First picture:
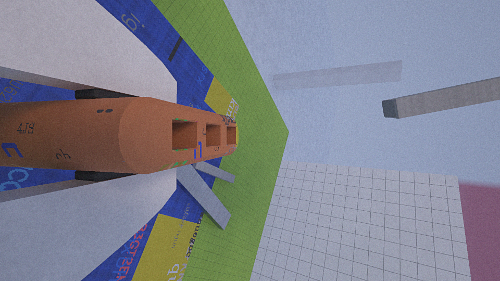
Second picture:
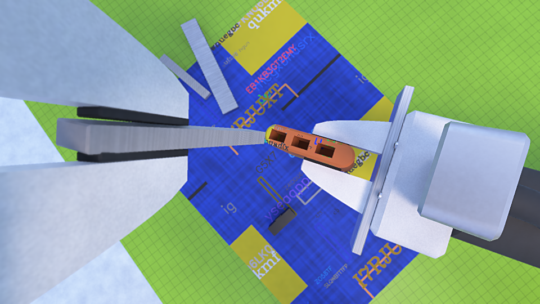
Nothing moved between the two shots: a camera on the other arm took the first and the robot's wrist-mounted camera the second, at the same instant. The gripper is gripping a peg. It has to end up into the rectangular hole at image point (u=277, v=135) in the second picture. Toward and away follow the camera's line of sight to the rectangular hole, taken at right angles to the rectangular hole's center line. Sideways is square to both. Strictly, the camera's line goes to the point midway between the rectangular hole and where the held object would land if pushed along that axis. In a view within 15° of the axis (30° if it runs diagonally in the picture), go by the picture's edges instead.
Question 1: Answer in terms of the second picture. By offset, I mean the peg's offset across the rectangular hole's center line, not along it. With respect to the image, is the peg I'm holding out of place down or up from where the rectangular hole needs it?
down

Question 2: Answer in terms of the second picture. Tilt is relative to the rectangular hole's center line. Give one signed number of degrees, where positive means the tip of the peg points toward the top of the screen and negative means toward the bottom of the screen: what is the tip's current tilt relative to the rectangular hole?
11.4

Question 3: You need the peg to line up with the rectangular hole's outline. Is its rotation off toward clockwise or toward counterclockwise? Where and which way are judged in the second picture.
It's off toward counterclockwise.

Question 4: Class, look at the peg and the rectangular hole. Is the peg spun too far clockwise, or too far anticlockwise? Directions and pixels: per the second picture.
anticlockwise

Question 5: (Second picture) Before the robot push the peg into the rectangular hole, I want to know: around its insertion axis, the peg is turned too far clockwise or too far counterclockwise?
Too far counterclockwise

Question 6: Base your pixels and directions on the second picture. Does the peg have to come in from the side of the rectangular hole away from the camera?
No

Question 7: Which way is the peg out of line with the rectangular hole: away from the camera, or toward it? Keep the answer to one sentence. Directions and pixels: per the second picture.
It is out of line toward the camera.

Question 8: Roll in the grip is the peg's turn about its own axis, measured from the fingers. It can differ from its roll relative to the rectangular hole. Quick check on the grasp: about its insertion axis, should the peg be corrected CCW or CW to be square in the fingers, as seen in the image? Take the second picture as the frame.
CCW
